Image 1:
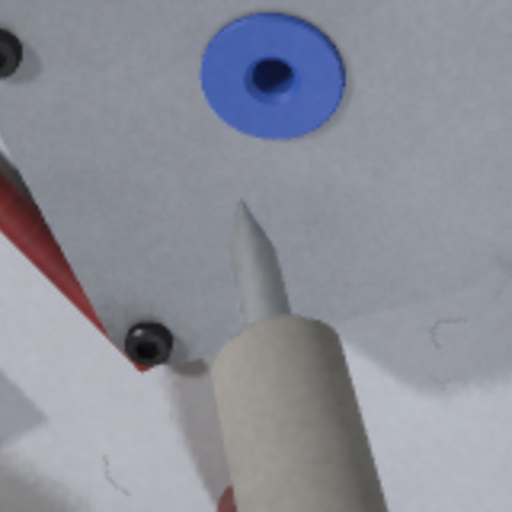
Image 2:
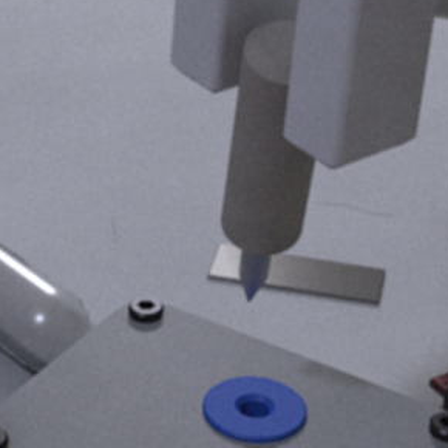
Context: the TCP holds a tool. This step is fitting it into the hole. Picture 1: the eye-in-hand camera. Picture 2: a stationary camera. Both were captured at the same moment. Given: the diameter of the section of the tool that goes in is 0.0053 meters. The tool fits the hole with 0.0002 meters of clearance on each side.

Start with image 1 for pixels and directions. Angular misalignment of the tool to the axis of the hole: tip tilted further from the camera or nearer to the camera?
nearer
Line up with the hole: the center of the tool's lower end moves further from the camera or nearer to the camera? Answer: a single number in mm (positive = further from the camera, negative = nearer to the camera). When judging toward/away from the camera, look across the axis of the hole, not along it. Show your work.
Image 1: tip at (240, 202), hole at (272, 80)
Image 2: tip at (249, 300), hole at (254, 405)
Let g be the gap along the axis, d the offset away from image 1's camera, and s the offset to the right in image 1
s ≈ -0.9 mm
In image 1 it looks 14.4 mm out along the axis: 0.54 g + 0.84 d = 14.4
In image 2 it looks 18.0 mm out along the axis: 0.81 g - 0.32 d - 0.49 s = 18.0
Solving: g = 22.7 mm, d = 2.6 mm
Answer: -2.6
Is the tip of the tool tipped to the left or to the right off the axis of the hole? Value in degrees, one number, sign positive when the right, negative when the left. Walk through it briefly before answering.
Tip at (240, 202)
30 mm back along its center line: (294, 433)
If it were straight, that would be at (200, 396)
The difference has a component of 100.3 px to the right
At about 10.29 px/mm, that's 100.3 / 10.29 = 9.7 mm
Its rear end leans asin(9.7 / 30) = 19° that way, so its tip points to the left
Answer: -19
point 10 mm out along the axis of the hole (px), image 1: (263, 124)
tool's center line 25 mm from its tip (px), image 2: (263, 209)
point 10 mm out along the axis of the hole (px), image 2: (259, 359)
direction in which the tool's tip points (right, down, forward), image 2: [-0.07, 0.69, 0.72]
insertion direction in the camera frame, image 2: [-0.06, 0.90, 0.43]
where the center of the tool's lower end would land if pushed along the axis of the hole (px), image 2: (240, 406)
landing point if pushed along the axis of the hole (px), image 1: (262, 95)
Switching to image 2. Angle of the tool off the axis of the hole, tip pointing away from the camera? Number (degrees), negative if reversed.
21
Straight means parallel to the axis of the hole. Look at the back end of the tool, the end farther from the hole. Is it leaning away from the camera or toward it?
Toward it
